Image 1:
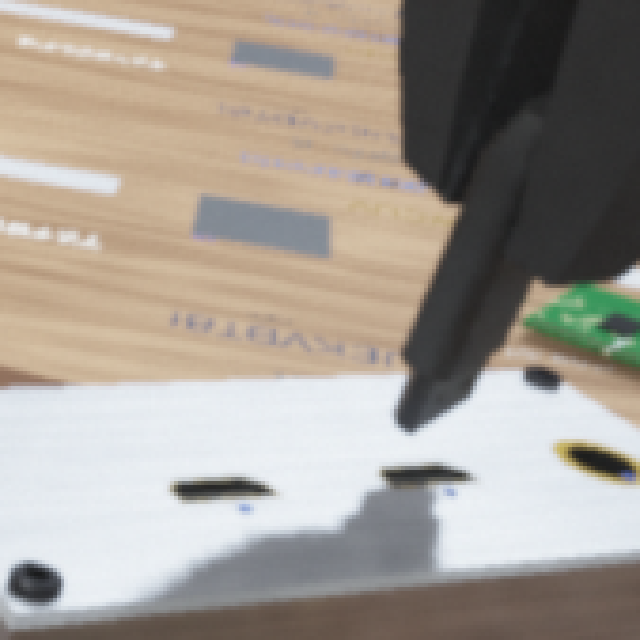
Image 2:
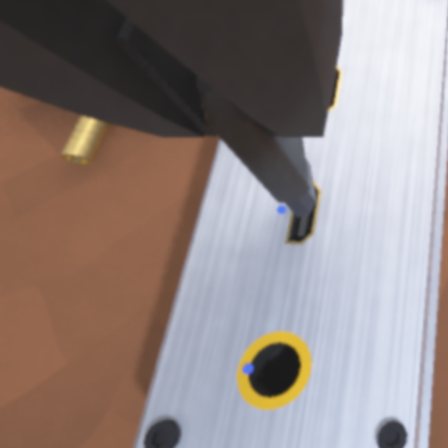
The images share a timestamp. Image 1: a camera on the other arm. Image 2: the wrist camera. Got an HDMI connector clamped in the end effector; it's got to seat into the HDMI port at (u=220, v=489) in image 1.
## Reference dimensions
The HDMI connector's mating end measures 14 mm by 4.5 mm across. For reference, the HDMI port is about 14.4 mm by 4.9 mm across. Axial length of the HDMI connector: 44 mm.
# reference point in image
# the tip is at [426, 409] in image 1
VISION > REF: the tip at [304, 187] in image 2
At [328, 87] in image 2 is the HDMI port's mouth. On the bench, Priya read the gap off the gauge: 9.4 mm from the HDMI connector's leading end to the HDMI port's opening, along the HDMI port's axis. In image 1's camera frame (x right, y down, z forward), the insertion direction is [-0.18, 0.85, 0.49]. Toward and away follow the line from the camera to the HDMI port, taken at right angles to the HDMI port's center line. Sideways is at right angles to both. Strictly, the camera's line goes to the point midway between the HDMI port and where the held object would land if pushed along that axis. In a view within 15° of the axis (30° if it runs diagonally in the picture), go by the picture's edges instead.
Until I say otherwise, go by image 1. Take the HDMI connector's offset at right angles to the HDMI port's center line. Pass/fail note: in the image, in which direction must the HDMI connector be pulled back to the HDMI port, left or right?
Left
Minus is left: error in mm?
21 mm
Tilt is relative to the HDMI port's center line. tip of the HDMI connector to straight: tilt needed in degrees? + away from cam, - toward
-14°
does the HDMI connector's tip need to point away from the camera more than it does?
no
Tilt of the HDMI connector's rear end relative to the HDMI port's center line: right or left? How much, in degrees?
right, 3 degrees
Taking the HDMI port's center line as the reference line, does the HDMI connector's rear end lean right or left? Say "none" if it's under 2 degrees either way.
right
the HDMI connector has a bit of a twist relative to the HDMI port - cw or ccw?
ccw
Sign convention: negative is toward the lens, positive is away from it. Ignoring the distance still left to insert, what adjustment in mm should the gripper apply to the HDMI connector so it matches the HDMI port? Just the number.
-22
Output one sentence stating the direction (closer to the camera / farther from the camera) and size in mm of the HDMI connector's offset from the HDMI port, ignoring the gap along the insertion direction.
The HDMI connector is 22 mm farther from the camera.
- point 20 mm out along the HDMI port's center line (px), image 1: [264, 339]
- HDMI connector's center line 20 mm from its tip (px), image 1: [482, 280]
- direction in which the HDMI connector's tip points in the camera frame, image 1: [-0.15, 0.71, 0.69]
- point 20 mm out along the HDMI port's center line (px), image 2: [318, 47]
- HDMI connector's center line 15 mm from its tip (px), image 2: [279, 154]
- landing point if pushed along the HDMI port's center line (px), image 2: [310, 199]
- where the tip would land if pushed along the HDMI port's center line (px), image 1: [404, 473]
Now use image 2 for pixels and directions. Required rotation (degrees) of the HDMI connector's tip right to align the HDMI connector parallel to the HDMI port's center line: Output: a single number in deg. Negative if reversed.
-8
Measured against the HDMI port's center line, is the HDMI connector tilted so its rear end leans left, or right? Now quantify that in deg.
left, 8 degrees
